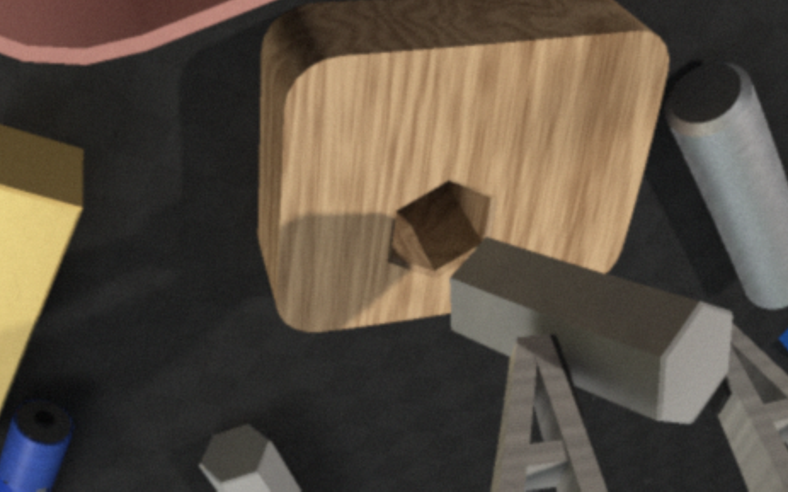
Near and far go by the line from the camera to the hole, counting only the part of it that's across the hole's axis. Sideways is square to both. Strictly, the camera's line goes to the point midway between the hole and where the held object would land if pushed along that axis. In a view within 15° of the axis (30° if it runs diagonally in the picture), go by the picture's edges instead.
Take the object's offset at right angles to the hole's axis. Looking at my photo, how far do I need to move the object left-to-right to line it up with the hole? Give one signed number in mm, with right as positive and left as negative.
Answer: -1.7 mm

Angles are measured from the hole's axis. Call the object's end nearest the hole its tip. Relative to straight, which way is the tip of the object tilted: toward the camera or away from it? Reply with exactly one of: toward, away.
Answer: away

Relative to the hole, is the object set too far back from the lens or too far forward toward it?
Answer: Too far forward toward the lens, 3.3 mm.

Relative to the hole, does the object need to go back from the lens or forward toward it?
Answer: Back from the lens, 3.3 mm.

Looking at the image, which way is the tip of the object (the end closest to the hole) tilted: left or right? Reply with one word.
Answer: left

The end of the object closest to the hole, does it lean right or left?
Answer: It leans left.

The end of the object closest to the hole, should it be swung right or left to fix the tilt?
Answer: It should be swung right.
